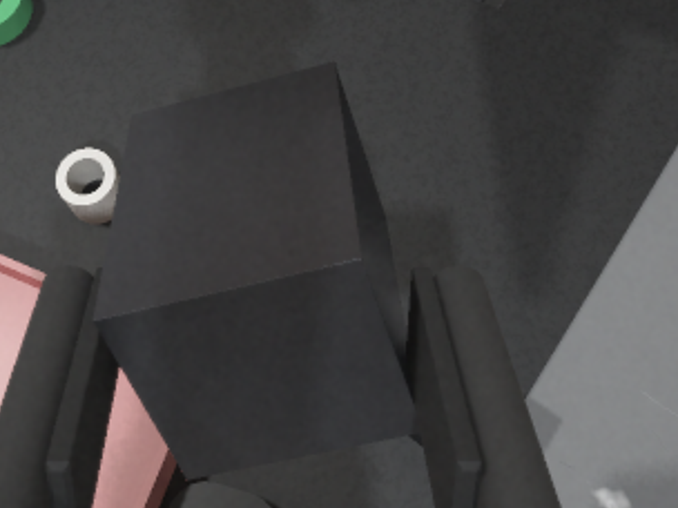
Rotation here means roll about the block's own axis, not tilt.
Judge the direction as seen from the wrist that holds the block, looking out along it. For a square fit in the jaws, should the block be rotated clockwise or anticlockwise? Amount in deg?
17° clockwise
